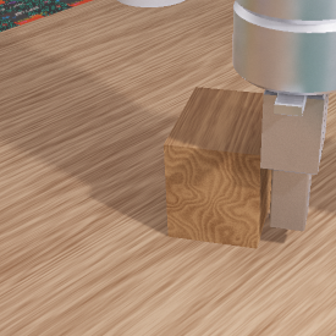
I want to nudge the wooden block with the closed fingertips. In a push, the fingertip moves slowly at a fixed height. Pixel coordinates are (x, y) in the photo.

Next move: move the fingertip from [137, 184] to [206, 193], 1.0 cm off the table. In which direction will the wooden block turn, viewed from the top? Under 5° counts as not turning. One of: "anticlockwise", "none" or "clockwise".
none

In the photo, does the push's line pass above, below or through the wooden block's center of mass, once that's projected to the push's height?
Through it

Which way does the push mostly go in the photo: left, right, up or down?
right
